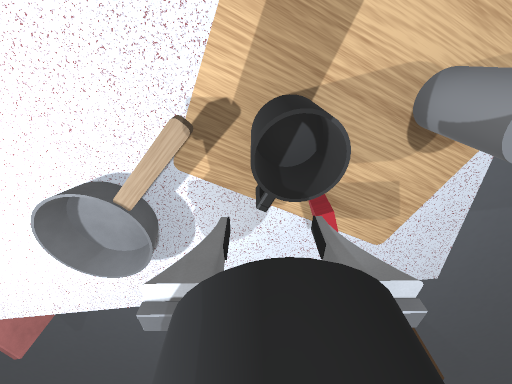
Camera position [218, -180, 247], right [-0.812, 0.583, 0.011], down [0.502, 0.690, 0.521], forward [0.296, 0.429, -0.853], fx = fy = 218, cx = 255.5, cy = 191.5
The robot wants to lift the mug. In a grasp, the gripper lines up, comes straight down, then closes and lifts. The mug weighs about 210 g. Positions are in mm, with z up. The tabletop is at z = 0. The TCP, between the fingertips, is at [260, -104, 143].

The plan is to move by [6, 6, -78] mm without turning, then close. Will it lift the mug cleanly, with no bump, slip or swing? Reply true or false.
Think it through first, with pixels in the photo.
Open fingertips: [237, 176] and [290, 176]
Their height above the table: 66 mm
Way in: clear.
The fingers overlap it by 10 mm from their tips.
Width at the pads: 10 mm
Once gripped, the pads press on it head-on.
Weight: about 210 g
Center of mass: [289, 148], 36 mm horizontally from the middle of where it's gripped
The pads can hold that.
Answer: true

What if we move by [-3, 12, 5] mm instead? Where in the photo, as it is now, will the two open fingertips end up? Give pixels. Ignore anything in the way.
[246, 238] and [327, 237]

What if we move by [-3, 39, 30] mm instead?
[273, 298] and [361, 297]

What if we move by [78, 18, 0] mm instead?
[164, 285] and [230, 284]

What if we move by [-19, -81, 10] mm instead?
[132, 84] and [262, 84]

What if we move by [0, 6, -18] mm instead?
[237, 211] and [309, 210]

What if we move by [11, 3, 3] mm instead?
[219, 237] and [299, 236]

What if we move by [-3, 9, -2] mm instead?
[244, 228] and [322, 227]

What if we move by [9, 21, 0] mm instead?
[239, 248] and [314, 248]
